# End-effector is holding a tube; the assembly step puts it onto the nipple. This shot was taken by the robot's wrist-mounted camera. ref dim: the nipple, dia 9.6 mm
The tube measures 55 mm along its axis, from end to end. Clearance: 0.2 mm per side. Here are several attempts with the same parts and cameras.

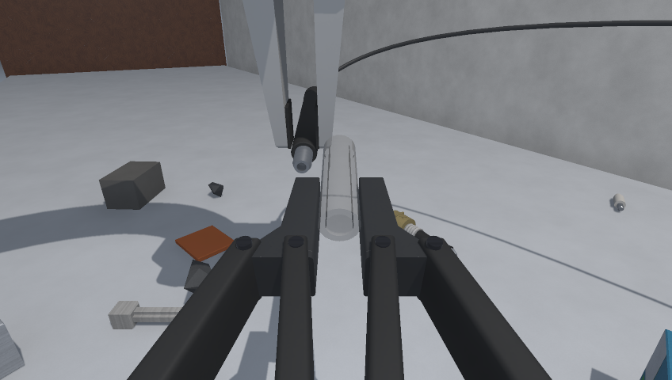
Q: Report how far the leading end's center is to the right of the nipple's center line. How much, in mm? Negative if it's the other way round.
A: 17.2
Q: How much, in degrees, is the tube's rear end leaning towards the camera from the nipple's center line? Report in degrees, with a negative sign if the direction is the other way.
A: 0
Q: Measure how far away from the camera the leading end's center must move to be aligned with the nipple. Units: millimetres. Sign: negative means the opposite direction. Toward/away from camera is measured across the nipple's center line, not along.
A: 12.5
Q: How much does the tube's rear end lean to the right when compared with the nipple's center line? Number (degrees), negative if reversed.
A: 1
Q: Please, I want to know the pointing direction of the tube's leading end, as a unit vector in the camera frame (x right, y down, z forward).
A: [0.00, -0.58, 0.81]
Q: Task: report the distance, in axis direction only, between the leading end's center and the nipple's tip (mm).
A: 0.2 mm

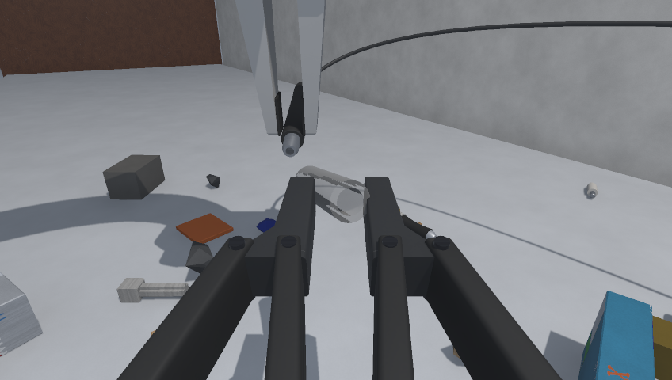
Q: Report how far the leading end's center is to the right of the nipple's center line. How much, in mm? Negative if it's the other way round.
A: 12.7
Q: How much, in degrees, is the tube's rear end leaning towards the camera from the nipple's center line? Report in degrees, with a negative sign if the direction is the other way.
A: 30
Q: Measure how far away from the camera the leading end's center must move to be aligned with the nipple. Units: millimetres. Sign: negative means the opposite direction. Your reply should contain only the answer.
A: 4.0
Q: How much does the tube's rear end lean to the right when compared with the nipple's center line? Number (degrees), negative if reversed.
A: 14
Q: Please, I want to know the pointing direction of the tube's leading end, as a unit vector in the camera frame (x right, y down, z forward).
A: [-0.33, -0.15, 0.93]
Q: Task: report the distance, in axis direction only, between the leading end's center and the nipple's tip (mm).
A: 31.3 mm

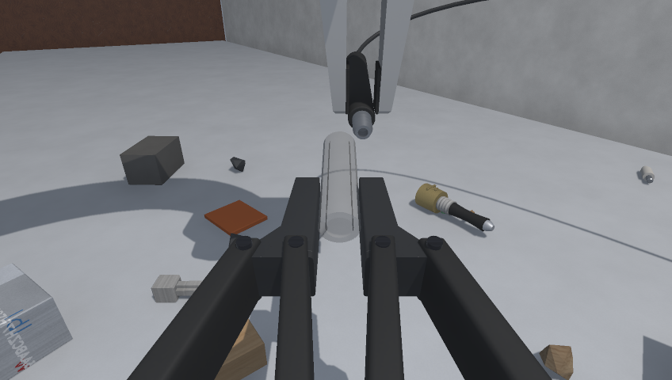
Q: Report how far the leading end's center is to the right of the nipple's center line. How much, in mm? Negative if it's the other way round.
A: -11.3
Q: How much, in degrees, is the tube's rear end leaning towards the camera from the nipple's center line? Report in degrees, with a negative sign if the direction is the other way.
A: 0
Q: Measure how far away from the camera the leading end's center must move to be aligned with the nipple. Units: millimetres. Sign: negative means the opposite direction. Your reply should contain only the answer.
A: -4.1
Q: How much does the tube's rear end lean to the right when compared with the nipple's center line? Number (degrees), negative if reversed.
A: 0
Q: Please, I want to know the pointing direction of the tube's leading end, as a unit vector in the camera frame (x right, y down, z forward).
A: [0.00, -0.63, 0.78]
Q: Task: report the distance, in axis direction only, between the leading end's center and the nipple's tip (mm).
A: 3.4 mm

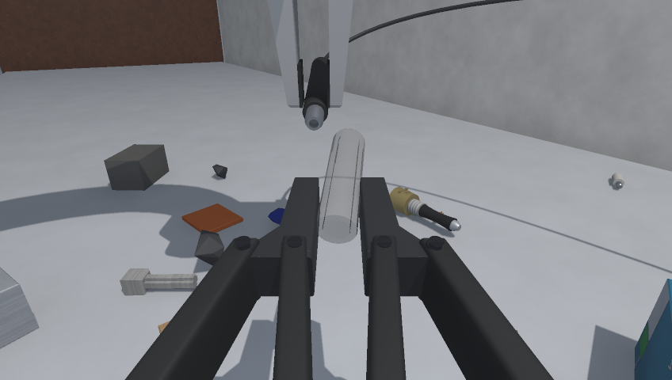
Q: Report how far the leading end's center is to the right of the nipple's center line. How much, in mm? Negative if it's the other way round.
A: 17.3
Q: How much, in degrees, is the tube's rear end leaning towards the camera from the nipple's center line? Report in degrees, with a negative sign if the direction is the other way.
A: -7
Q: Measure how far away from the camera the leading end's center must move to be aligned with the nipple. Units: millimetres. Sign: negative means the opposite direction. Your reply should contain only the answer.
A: -0.3
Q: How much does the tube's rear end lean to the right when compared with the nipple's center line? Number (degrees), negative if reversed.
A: -5
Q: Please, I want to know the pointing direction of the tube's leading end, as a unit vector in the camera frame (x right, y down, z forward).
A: [0.10, -0.66, 0.74]
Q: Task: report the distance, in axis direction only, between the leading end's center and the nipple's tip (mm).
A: 17.1 mm

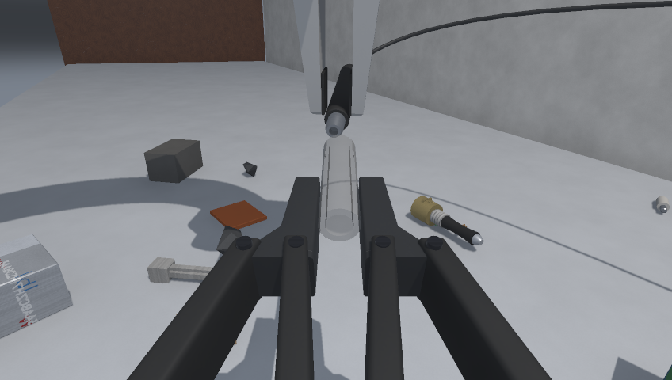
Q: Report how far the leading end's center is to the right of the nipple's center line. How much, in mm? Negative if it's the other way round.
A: 4.9
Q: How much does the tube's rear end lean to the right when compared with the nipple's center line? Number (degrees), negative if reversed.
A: 6
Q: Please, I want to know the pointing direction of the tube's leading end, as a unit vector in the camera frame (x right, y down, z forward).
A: [0.00, -0.58, 0.81]
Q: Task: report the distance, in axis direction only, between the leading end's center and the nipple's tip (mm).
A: 17.4 mm

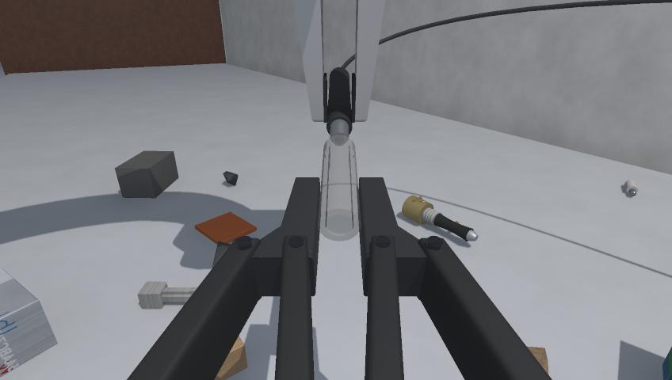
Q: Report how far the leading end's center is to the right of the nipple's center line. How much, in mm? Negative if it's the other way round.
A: 0.0
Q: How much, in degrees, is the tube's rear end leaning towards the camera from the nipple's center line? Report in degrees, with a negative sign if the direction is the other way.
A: 0
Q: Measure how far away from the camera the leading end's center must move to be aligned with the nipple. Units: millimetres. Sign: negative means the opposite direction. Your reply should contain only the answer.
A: 0.0
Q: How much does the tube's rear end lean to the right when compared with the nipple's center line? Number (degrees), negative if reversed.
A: 0
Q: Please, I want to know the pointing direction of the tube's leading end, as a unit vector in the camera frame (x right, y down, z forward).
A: [0.00, -0.58, 0.81]
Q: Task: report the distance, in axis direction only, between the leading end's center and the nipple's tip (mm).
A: 9.8 mm

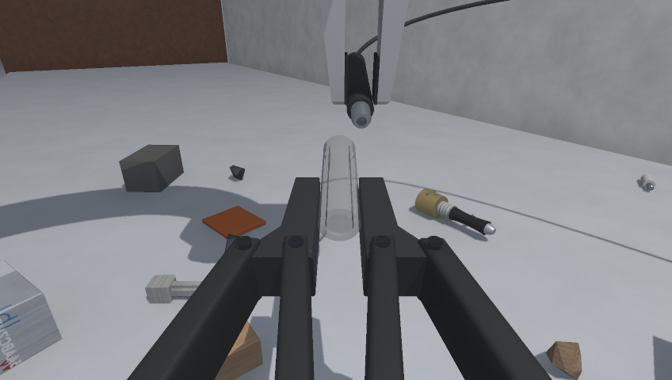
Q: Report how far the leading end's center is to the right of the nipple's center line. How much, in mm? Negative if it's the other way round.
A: -11.2
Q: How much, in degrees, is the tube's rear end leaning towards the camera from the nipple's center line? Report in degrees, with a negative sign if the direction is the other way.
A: 0
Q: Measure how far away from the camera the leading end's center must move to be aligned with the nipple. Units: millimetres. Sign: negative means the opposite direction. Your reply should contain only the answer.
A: -10.8
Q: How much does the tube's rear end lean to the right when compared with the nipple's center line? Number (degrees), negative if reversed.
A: 0
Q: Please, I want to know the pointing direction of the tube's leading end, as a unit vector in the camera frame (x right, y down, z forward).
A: [0.00, -0.58, 0.82]
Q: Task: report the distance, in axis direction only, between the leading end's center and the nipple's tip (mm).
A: 5.8 mm

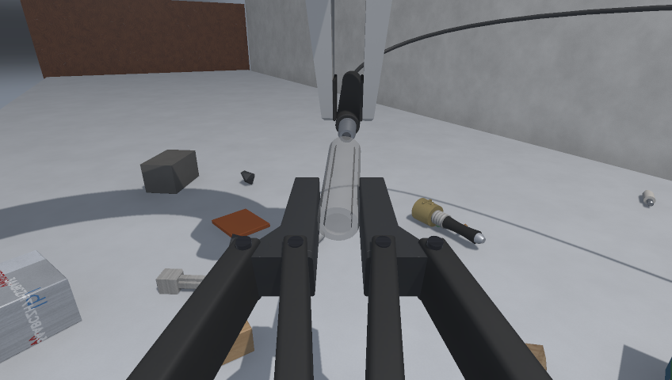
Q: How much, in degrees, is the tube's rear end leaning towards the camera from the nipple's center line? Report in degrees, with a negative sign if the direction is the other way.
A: 0
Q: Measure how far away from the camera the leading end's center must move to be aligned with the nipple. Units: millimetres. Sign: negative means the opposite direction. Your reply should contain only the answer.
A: 2.5
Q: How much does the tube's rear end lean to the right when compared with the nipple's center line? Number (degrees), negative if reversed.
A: 0
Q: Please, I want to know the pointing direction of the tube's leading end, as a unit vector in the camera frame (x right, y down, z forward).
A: [0.06, -0.56, 0.82]
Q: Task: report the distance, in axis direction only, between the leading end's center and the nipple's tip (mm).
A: 20.4 mm
